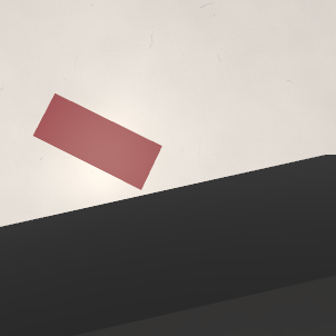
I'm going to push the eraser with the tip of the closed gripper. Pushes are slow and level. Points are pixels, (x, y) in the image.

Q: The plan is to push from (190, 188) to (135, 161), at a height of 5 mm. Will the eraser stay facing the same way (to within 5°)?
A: Yes
